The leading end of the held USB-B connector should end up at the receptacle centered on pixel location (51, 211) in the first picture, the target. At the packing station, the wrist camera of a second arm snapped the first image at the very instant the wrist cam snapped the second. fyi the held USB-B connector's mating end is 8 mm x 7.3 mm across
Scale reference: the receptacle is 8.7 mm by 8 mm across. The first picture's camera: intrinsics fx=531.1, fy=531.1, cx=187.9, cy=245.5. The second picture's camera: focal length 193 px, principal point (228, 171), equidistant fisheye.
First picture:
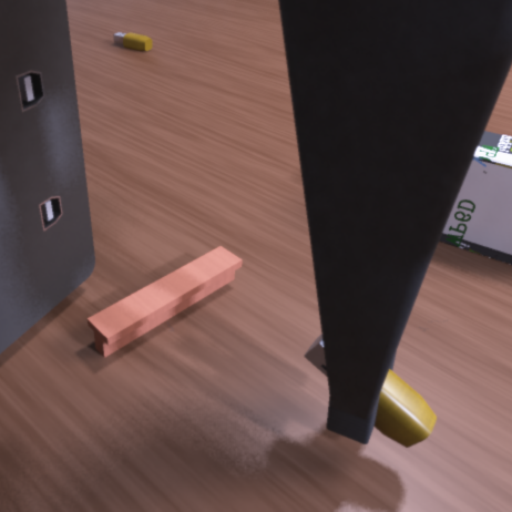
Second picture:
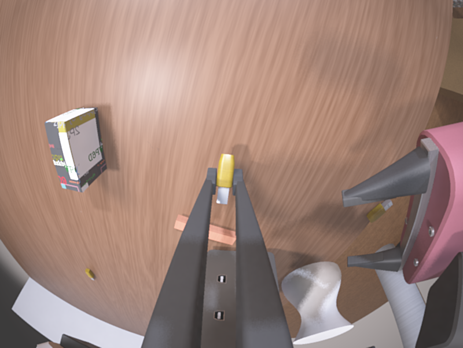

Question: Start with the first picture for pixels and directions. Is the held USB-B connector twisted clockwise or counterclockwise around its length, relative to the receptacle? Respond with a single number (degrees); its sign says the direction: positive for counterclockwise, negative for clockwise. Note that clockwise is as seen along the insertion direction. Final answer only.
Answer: 2
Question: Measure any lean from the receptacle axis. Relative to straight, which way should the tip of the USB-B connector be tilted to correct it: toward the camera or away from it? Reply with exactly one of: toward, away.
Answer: away
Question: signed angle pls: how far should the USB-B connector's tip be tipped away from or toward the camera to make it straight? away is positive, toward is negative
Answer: +15°
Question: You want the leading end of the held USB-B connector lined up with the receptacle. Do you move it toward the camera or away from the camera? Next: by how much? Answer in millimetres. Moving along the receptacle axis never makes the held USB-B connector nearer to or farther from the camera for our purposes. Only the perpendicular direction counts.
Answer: 10.7 mm toward
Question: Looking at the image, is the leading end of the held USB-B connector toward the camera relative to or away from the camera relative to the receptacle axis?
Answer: Away
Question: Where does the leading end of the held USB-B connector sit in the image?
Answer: (316, 341)
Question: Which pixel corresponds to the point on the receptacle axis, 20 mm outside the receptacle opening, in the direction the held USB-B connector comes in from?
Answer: (102, 230)
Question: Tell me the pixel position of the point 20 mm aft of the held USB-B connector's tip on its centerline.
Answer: (376, 393)
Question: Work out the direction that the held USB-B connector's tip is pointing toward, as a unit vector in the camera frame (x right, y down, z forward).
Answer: [-0.74, -0.65, 0.16]
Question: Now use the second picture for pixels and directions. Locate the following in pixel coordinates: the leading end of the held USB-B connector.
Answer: (221, 202)
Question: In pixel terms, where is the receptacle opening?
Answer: (221, 278)
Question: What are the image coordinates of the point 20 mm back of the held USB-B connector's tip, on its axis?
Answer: (225, 174)
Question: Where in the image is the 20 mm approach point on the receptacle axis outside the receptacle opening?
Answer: (222, 268)
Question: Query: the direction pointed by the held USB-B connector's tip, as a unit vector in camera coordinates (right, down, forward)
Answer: [-0.12, 0.99, 0.09]
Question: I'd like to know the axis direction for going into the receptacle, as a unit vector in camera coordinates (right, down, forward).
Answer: [-0.05, 0.87, 0.50]
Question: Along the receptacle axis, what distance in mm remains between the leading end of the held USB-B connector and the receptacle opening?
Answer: 88.3 mm
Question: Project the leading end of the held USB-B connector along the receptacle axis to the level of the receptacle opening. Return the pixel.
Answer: (219, 268)
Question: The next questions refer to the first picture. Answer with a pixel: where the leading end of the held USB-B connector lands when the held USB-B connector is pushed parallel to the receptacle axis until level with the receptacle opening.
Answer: (62, 238)
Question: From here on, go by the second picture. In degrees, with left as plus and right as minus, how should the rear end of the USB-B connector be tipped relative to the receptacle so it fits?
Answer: +5°
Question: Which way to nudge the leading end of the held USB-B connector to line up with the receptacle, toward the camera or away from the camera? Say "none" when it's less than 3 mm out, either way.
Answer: Toward
